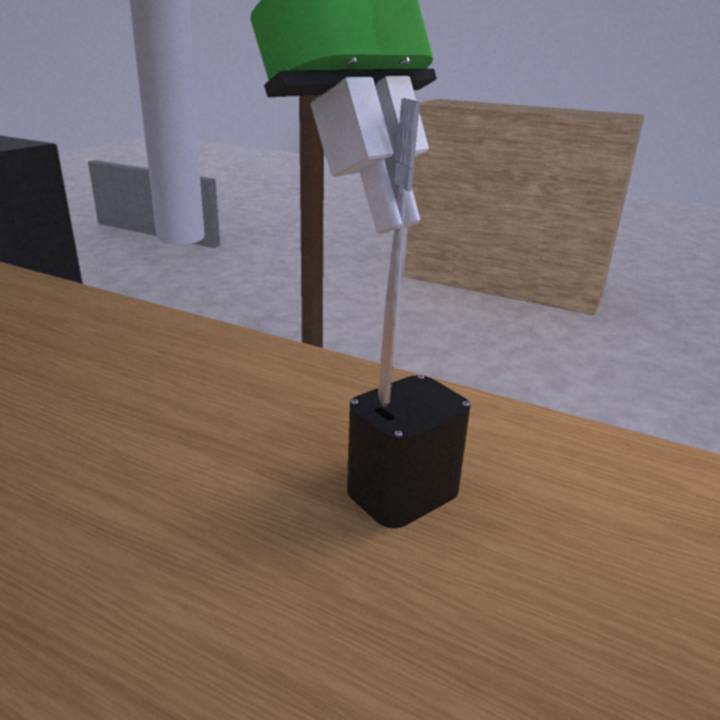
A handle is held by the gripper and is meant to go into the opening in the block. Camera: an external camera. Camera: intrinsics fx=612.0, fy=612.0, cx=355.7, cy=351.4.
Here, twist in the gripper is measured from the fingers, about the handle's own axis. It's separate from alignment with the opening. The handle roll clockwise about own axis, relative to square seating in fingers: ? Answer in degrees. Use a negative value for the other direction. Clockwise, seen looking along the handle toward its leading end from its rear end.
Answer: 28

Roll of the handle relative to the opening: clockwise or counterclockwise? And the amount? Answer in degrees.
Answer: Clockwise, 22 degrees

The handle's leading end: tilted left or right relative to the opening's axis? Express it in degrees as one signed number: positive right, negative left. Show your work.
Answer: Leading end at (383, 403)
50 mm back along its center line: (390, 320)
If it were straight, that would be at (388, 321)
The difference has a component of 2.4 px right
At about 1.94 px/mm, that's 2.4 / 1.94 = 1.2 mm
Its rear end leans asin(1.2 / 50) = 1° that way, so its leading end points left
Answer: -1

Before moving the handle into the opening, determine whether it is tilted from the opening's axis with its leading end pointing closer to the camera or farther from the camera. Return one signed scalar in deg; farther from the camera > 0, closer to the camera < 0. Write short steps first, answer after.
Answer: Leading end at (383, 403)
50 mm back along its center line: (390, 320)
If it were straight, that would be at (388, 321)
The difference has a component of 0.8 px farther from the camera
At about 0.8 px/mm, that's 0.8 / 0.8 = 1.0 mm
Its rear end leans asin(1.0 / 50) = 1° that way, so its leading end points closer to the camera
Answer: -1

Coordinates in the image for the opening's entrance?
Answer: (384, 413)

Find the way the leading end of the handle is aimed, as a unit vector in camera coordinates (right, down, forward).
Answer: [-0.06, 0.89, 0.44]

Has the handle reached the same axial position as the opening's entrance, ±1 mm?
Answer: No

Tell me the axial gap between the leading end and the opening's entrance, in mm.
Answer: 9.0 mm

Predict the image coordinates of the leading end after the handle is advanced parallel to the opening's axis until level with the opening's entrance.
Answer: (382, 416)

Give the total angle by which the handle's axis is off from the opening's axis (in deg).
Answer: 2 degrees
